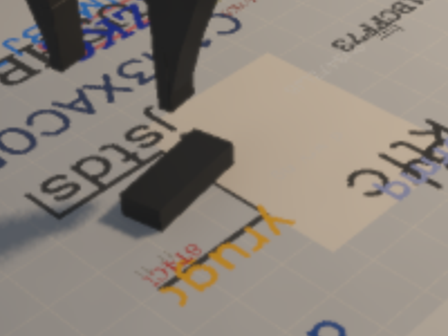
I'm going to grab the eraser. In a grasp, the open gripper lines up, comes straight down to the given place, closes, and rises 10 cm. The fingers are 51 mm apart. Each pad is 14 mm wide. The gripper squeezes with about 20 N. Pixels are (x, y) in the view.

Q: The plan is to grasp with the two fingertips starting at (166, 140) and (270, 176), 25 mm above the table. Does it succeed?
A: No.
